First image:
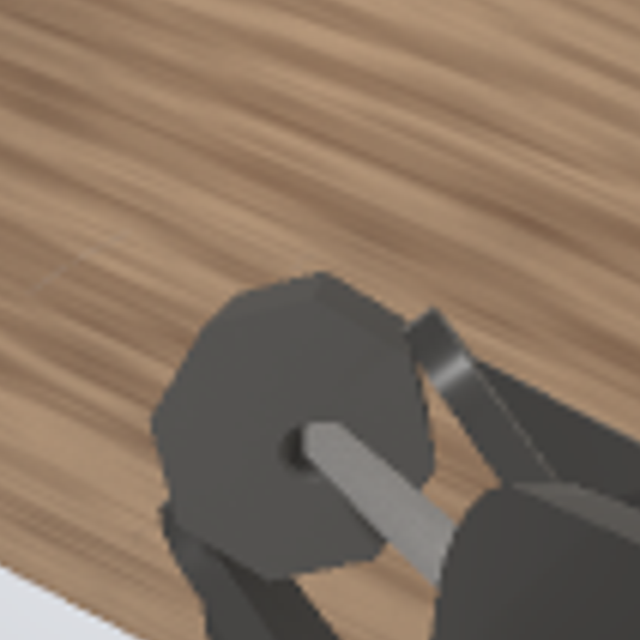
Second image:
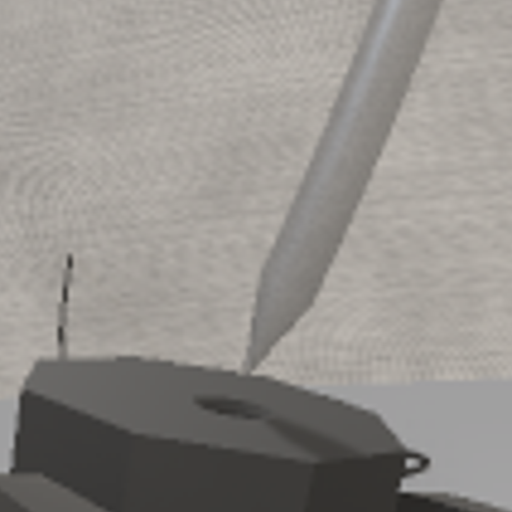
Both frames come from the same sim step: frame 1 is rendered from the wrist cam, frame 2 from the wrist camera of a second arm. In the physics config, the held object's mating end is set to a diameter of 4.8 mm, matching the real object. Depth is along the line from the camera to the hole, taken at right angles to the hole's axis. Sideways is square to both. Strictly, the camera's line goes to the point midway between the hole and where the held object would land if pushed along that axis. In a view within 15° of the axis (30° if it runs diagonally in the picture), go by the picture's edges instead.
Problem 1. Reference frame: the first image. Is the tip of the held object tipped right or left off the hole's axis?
Left
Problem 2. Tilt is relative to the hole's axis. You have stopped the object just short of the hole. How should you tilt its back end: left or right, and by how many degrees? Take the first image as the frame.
Left, 18°
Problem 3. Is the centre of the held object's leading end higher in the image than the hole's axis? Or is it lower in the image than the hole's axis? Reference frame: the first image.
Higher
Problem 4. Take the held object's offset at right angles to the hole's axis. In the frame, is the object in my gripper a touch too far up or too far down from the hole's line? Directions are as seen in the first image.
up
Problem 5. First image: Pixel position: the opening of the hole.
(309, 453)
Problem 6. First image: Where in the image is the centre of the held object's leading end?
(309, 427)
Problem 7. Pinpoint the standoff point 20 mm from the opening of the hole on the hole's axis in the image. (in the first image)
(296, 501)
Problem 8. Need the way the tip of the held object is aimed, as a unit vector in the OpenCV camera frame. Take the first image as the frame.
[-0.04, -0.23, 0.97]
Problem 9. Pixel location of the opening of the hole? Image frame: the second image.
(234, 407)
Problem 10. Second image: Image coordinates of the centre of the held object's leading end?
(247, 369)
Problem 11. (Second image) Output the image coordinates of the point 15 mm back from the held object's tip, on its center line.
(328, 196)
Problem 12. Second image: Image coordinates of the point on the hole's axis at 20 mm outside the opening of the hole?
(268, 141)
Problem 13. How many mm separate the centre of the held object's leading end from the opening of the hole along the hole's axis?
2.5 mm
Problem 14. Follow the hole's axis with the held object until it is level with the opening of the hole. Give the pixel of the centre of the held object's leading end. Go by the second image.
(242, 400)
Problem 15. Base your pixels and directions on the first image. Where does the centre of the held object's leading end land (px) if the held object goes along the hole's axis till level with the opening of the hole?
(310, 423)
